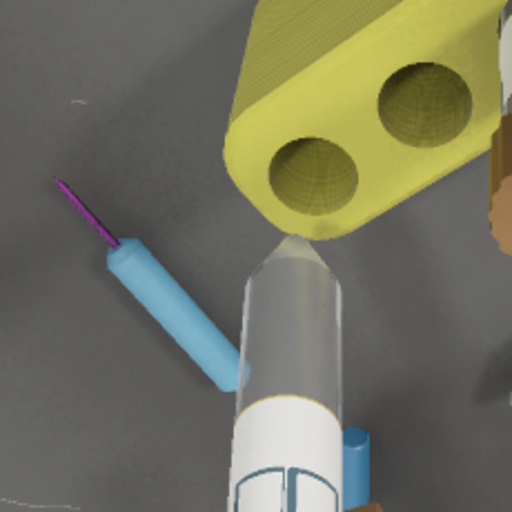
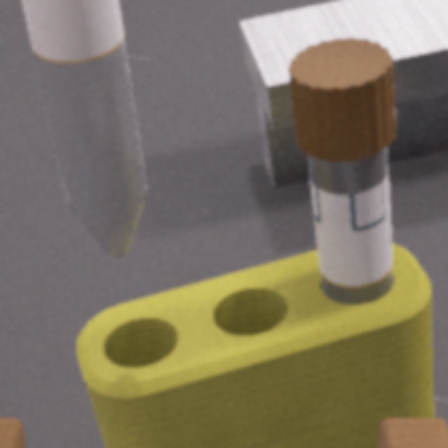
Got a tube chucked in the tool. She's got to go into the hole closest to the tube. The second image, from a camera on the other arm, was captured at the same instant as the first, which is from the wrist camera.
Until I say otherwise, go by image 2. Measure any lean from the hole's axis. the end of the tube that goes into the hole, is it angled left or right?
left
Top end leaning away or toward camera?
toward
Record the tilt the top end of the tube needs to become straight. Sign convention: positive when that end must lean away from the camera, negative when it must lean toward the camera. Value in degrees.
2°
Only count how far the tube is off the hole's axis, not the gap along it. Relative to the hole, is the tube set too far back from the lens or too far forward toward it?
Too far back from the lens, 1.9 mm.
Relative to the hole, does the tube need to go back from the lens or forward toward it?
Forward toward the lens, 1.9 mm.
